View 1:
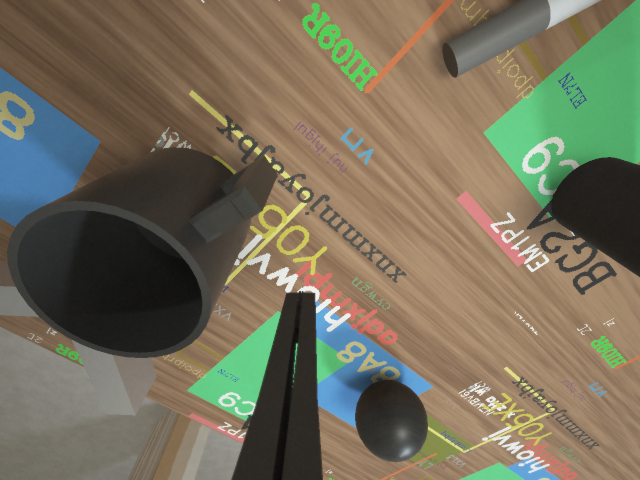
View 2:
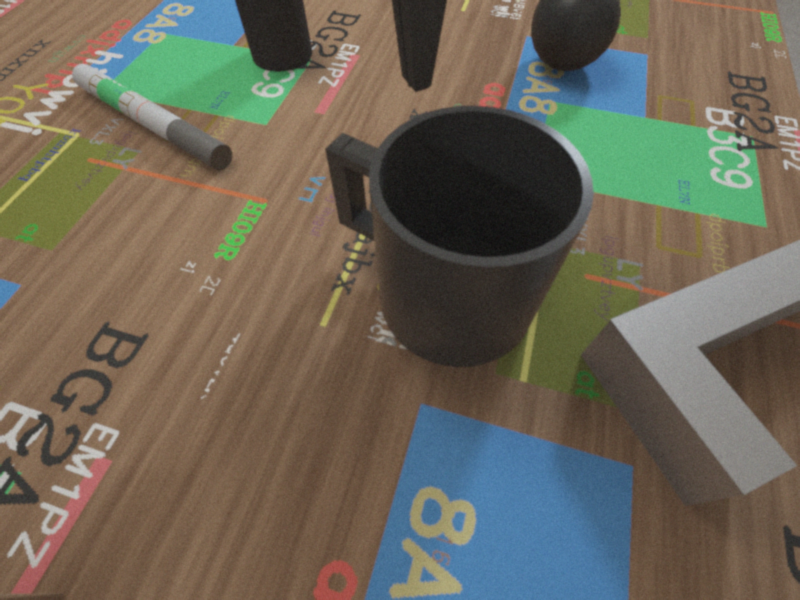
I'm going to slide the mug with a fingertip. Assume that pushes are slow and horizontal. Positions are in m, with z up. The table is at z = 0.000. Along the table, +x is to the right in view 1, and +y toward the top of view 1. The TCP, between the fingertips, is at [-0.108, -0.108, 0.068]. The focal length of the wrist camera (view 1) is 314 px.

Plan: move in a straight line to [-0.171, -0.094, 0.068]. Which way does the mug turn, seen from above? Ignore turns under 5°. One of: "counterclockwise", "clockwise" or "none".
none

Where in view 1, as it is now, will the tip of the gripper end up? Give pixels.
[155, 271]
